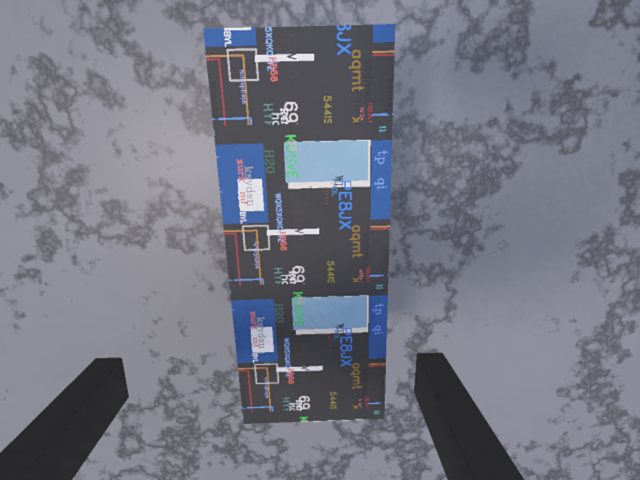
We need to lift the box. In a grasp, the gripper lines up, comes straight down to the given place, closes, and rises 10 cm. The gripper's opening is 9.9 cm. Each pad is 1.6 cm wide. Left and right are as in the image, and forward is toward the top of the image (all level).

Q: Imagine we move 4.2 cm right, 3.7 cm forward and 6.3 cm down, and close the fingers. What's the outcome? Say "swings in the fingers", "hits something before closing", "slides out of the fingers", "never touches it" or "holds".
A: hits something before closing

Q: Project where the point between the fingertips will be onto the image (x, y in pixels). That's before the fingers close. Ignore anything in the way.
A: (369, 224)

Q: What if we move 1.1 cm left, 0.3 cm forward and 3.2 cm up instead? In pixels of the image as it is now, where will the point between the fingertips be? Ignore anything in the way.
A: (216, 444)

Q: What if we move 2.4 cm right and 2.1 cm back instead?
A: (339, 424)
